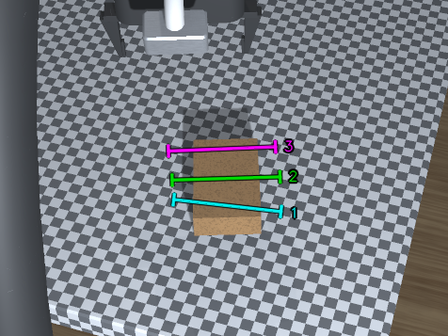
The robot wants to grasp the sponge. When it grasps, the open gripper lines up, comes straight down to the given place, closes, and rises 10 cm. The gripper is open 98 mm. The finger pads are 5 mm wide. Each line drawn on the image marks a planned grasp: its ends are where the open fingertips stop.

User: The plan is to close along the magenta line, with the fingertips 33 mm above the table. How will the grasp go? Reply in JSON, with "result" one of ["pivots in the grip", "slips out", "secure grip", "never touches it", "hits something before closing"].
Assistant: {"result": "never touches it"}
